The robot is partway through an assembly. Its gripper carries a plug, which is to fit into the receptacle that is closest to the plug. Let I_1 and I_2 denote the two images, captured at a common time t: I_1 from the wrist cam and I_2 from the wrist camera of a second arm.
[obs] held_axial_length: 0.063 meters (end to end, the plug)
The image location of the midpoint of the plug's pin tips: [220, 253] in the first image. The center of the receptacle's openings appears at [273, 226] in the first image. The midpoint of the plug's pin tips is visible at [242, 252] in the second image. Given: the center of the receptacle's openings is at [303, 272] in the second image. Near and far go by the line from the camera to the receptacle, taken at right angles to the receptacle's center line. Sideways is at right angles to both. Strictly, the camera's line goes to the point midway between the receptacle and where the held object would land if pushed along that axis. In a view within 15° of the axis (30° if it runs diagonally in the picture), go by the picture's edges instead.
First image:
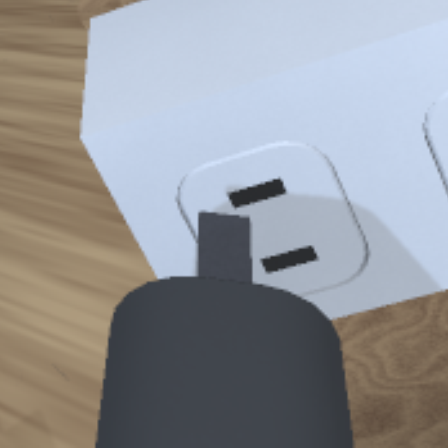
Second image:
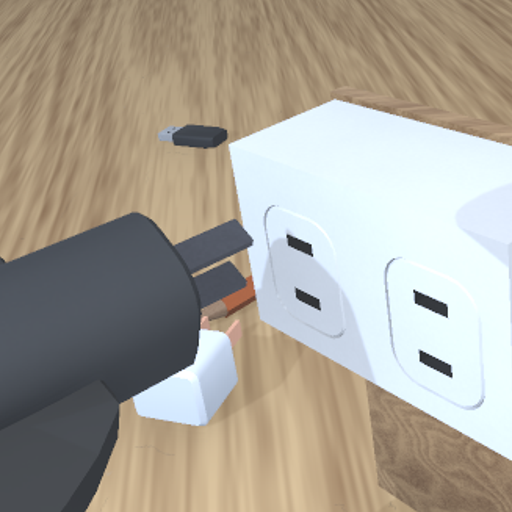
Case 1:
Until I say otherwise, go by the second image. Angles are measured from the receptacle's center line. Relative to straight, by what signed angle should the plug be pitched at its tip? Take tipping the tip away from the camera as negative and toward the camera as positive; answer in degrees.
-4°
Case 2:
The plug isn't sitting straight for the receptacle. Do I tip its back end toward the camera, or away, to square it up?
Toward
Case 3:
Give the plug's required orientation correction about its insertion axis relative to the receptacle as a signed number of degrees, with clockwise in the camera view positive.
-26°
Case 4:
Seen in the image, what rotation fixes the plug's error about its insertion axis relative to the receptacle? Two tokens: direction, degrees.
anticlockwise 26
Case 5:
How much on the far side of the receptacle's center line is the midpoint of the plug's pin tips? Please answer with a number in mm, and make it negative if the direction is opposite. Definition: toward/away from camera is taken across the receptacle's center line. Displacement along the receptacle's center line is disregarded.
0.5
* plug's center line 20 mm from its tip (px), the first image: [219, 397]
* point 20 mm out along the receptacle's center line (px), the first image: [295, 351]
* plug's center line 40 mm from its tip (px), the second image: [37, 348]
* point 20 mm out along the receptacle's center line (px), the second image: [222, 320]
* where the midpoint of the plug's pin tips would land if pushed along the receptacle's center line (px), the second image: [280, 232]
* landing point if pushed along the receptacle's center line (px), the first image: [214, 199]
